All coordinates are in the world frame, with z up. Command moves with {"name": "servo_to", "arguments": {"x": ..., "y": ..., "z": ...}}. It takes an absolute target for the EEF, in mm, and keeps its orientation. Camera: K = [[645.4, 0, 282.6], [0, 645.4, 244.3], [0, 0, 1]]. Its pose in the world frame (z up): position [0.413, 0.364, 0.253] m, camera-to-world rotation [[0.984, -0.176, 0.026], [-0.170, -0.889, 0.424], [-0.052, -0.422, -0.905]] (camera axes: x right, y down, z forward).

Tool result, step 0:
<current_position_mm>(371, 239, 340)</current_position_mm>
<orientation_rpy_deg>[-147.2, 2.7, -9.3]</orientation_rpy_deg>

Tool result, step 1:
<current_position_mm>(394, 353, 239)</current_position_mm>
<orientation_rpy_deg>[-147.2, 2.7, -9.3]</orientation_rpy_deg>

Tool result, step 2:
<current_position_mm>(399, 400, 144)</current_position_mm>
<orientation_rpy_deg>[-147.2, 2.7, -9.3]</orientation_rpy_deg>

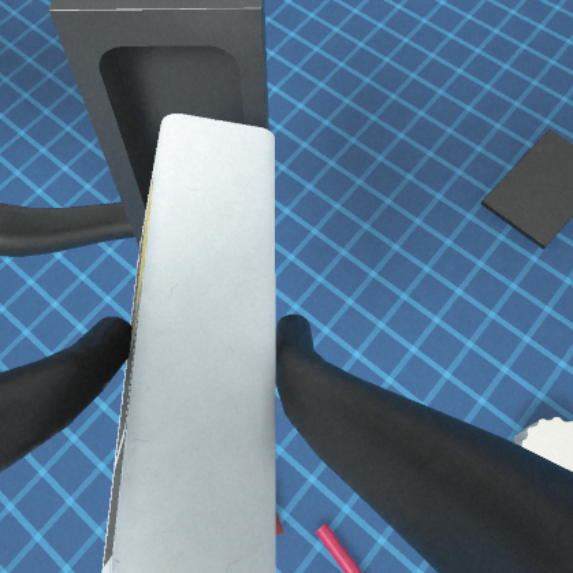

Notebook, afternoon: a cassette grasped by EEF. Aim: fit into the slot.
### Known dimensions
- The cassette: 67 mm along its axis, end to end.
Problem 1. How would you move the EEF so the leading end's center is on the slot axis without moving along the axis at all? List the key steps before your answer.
Now at (399, 400, 144)
Move by (-2, 1, 2)
x: 399 - 2 = 397
y: 400 + 1 = 401
z: 144 + 2 = 146
Answer: {"name": "servo_to", "arguments": {"x": 397, "y": 401, "z": 146}}
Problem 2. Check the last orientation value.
[-147.2, 2.7, -9.3]
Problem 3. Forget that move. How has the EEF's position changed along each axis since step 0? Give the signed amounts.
(28, 161, -196)
